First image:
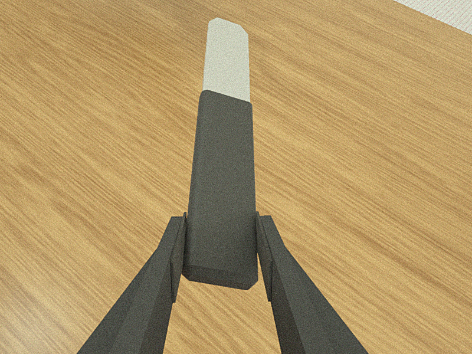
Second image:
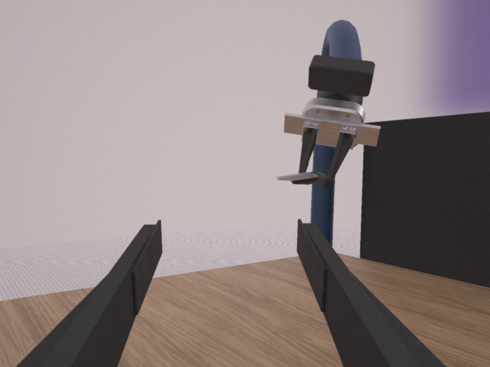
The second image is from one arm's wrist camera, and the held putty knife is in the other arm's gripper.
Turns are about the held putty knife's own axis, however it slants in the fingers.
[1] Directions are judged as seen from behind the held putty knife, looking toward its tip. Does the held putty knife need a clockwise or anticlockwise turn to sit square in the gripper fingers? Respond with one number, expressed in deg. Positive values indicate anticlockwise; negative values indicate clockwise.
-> 18.6
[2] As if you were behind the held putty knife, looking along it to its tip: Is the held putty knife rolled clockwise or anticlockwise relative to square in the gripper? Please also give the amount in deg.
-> 18.6° clockwise
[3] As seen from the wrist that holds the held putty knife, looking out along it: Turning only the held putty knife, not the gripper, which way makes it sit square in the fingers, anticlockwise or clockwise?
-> Anticlockwise
